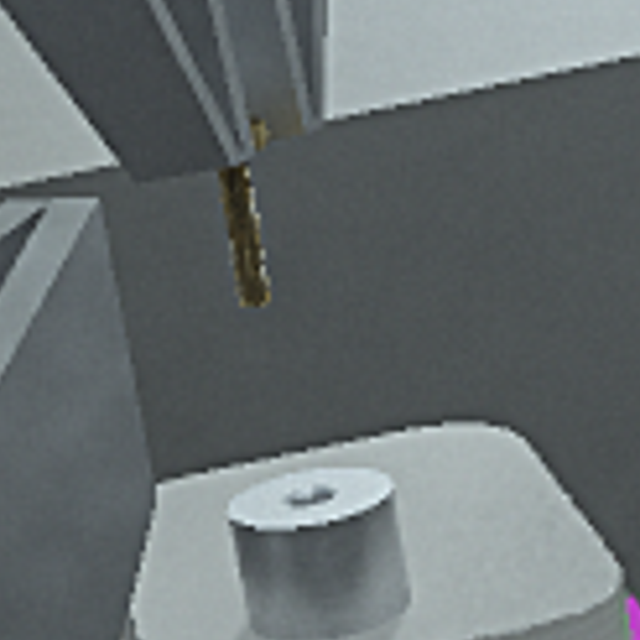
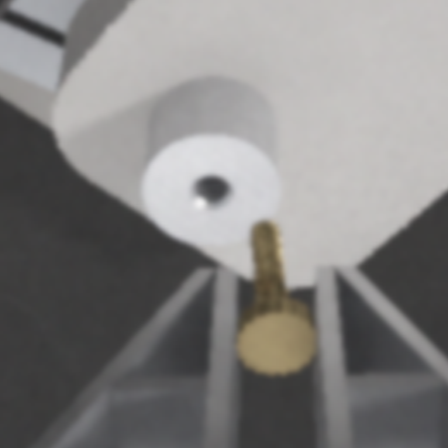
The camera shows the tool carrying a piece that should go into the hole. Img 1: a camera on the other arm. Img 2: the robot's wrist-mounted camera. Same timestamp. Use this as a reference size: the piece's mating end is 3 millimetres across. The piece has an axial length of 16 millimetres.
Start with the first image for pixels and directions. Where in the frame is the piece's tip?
(255, 303)

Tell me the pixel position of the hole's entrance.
(310, 496)

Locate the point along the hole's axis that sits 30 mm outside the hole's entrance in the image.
(252, 175)

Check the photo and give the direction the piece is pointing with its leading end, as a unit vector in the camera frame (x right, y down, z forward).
[0.13, 0.96, 0.27]

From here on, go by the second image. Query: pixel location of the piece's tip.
(264, 230)

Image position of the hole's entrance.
(211, 192)

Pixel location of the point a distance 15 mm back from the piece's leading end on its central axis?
(276, 333)

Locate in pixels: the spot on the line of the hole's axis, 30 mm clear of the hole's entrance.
(205, 392)

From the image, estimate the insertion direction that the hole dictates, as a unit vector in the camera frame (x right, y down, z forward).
[0.04, -0.71, 0.70]

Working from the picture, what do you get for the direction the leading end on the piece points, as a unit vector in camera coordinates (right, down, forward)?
[-0.02, -0.68, 0.73]

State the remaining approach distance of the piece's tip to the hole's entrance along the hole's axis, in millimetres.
16 mm

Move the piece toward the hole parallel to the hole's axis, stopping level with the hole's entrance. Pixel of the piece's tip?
(263, 132)

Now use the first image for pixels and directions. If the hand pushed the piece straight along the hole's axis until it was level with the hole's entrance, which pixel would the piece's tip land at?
(285, 467)

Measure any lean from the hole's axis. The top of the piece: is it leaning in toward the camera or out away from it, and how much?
Out away from the camera, 4 degrees

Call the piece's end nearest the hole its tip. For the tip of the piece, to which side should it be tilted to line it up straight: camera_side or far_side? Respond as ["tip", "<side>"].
["tip", "far_side"]

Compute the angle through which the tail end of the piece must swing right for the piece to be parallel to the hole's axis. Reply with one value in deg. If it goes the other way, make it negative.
0

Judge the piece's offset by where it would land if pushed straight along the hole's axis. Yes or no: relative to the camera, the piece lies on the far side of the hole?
Yes

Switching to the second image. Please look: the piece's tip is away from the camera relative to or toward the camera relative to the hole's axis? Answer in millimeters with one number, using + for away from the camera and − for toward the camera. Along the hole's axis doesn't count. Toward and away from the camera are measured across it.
-8

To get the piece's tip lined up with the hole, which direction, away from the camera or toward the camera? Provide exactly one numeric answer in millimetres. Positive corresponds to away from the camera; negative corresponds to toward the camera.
8
